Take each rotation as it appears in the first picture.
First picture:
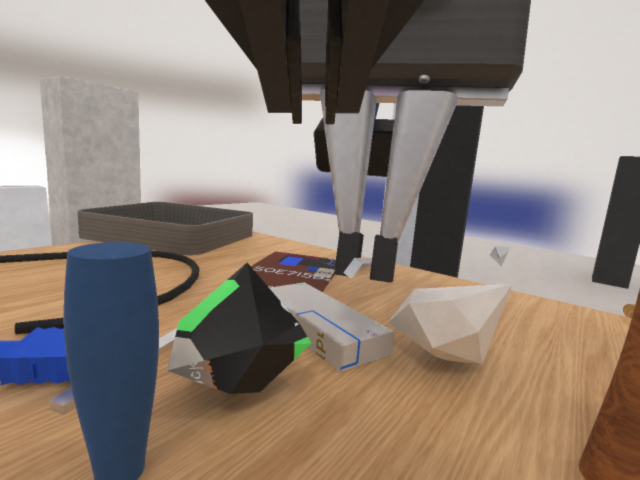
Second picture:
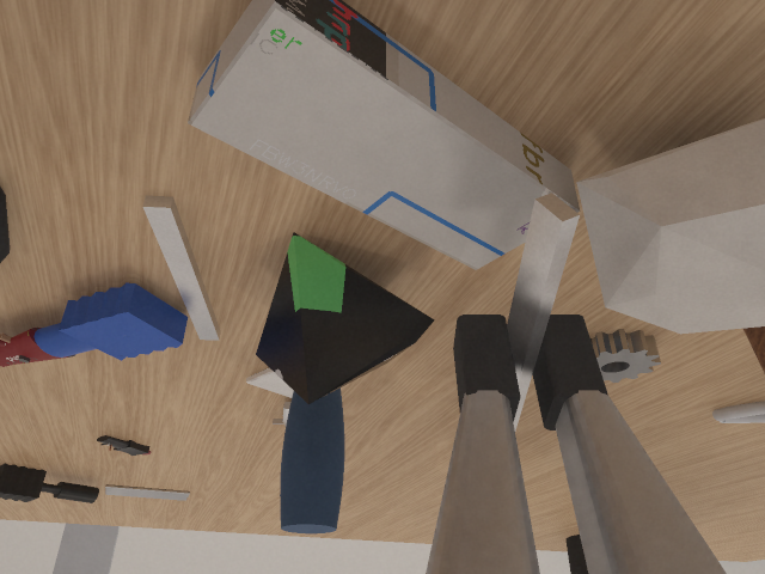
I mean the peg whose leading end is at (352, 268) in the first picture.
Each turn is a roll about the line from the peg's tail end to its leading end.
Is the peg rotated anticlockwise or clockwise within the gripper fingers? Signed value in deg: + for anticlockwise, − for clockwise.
-29
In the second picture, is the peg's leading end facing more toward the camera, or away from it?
Away
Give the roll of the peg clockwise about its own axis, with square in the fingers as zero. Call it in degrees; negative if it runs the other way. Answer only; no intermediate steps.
+29
